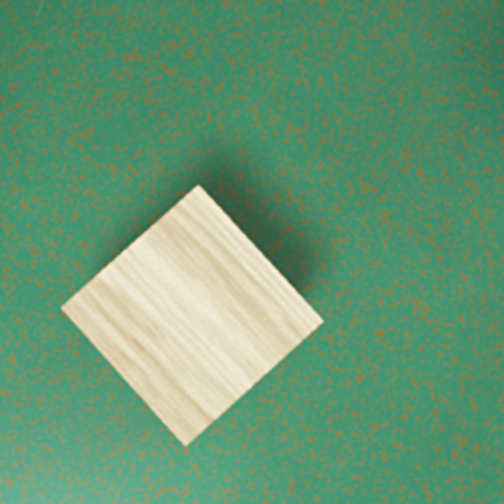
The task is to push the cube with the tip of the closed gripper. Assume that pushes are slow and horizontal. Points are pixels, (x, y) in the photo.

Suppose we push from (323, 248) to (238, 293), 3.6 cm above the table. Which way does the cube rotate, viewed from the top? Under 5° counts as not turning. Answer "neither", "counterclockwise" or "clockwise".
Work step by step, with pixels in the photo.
In the photo, it goes mostly left.
The center of mass is at (187, 323). Projected to the push's height, it's at (189, 319).
The push's line passes through the center of mass.
Pushing left, through the center of mass, slides it with almost no turn.
Answer: neither
